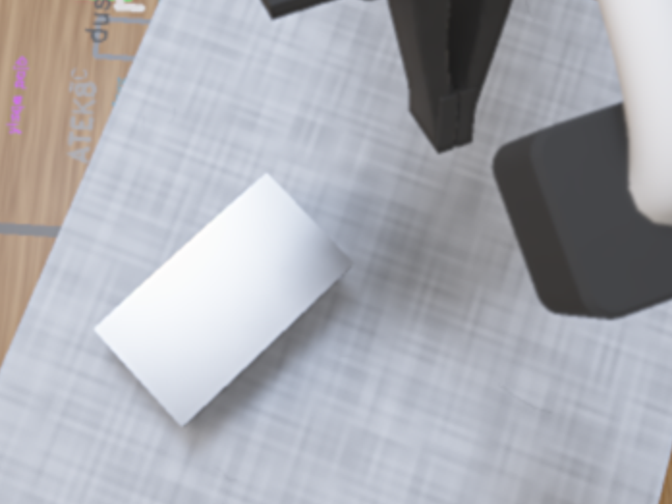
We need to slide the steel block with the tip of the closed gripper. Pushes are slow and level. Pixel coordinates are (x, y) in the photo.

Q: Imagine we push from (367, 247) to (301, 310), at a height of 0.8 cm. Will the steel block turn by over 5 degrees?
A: Yes.
